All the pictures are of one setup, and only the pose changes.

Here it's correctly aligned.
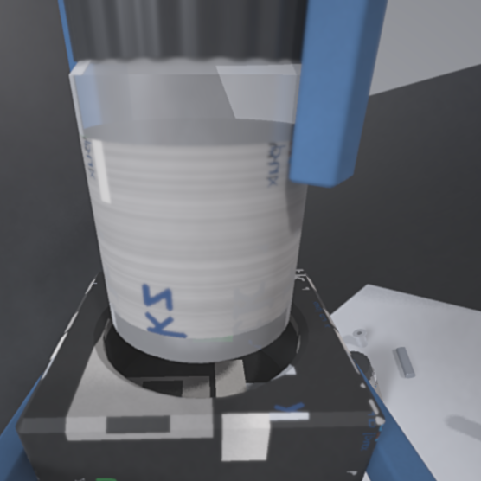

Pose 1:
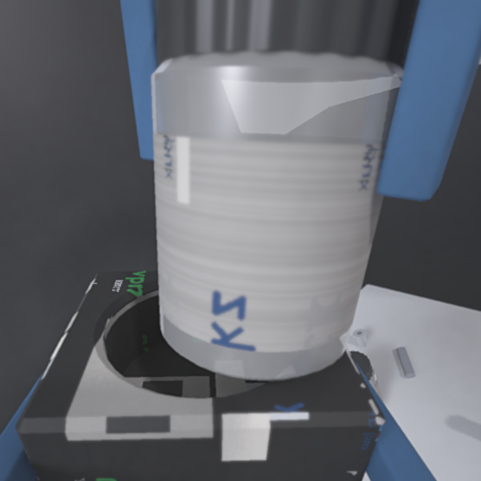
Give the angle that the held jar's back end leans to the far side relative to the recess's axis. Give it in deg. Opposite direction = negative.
5.2

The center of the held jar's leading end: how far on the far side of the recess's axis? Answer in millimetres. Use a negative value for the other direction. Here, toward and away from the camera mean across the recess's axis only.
-6
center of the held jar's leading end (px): (251, 328)
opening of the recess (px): (201, 321)
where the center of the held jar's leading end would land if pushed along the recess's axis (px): (251, 334)
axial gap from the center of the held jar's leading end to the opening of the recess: 2 mm

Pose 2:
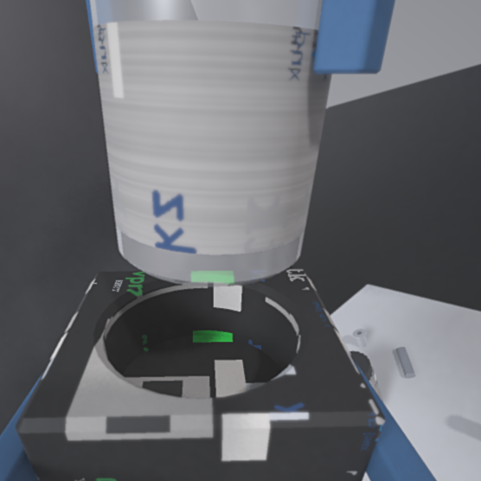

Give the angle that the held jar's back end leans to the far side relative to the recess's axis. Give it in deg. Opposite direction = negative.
-0.2

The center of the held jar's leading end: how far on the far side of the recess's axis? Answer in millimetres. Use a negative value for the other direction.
7
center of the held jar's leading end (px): (209, 247)
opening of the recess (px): (201, 321)
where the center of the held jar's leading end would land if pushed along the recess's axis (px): (210, 308)
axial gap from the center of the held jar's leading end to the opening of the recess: 19 mm
